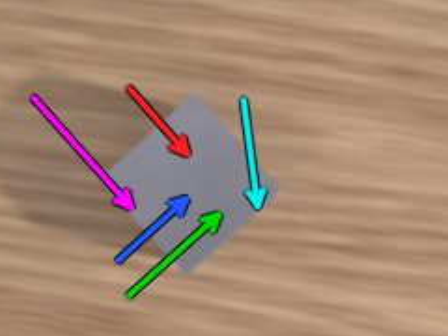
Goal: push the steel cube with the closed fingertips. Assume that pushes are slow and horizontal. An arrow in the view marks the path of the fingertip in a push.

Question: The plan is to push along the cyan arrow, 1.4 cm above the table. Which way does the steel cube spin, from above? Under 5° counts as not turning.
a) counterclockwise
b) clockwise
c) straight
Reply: b
